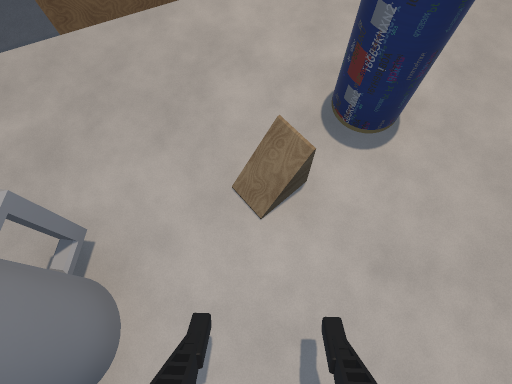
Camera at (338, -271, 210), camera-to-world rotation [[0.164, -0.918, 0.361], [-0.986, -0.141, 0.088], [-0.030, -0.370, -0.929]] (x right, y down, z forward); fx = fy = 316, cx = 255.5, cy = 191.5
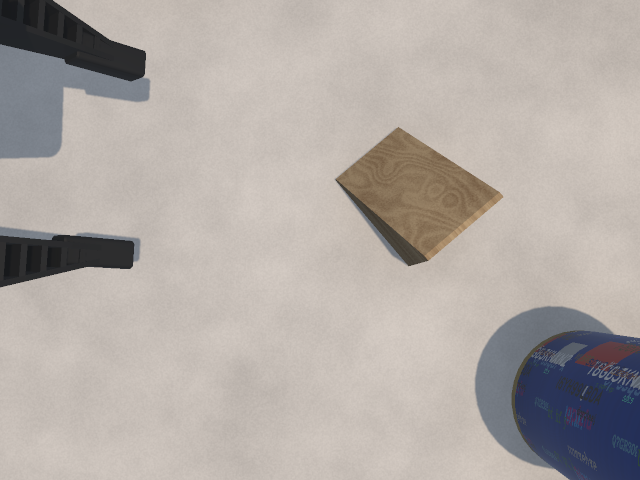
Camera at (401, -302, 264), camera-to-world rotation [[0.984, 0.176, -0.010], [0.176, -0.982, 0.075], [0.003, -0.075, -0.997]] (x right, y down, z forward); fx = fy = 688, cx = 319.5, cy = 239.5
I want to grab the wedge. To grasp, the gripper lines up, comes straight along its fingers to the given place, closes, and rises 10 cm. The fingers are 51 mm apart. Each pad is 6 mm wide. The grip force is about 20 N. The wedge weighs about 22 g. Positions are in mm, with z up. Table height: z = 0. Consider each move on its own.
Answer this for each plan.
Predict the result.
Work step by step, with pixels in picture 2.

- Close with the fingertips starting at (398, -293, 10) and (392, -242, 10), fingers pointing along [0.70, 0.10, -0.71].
Open fingertips: (315, 265) and (320, 129)
Their height above the table: 10 mm
Way in: clear.
Between the pads: nothing. They close 9 mm short of it.
Answer: The fingers miss it, and close on air.

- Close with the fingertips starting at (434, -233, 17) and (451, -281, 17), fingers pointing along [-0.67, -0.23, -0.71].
Open fingertips: (439, 121) and (463, 259)
Their height above the table: 17 mm
Way in: clear.
The fingers overlap it by 15 mm from their tips.
They meet a corner or a slope.
That's too steep for friction to hold.
Answer: It slips out as the fingers close.
